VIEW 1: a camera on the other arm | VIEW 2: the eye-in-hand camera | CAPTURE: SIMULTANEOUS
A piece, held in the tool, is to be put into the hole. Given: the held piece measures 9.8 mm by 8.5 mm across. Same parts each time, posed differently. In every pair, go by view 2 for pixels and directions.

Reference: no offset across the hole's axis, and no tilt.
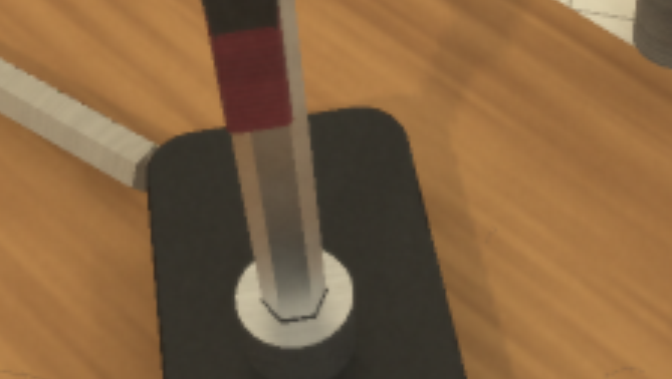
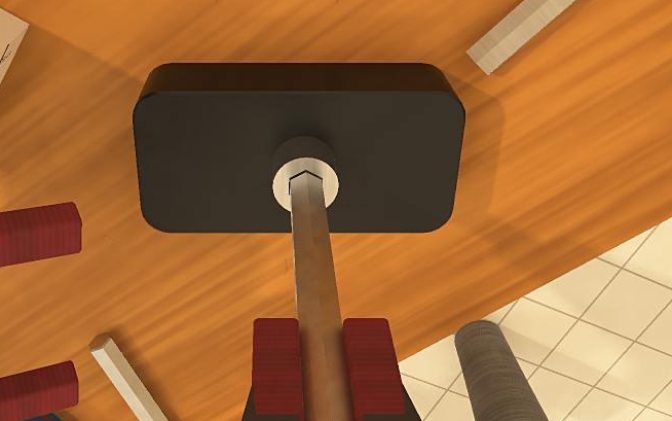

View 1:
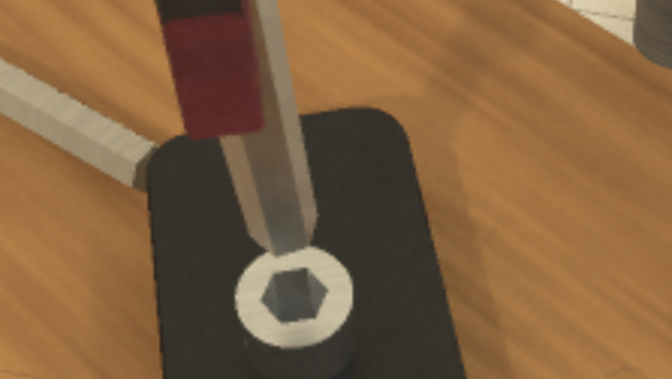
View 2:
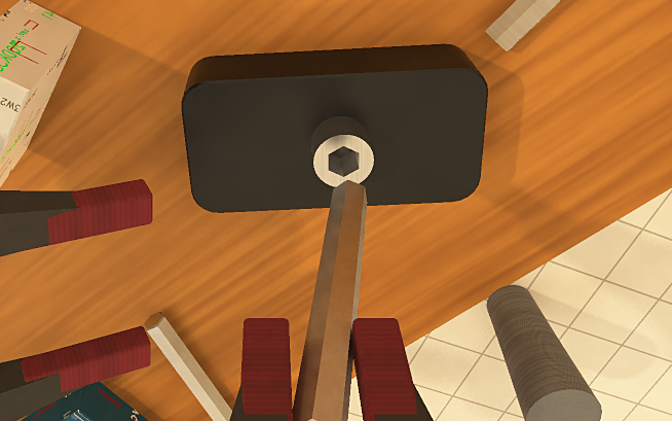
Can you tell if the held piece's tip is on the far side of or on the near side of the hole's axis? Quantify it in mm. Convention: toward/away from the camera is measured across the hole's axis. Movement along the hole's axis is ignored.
0 mm
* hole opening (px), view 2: (343, 161)
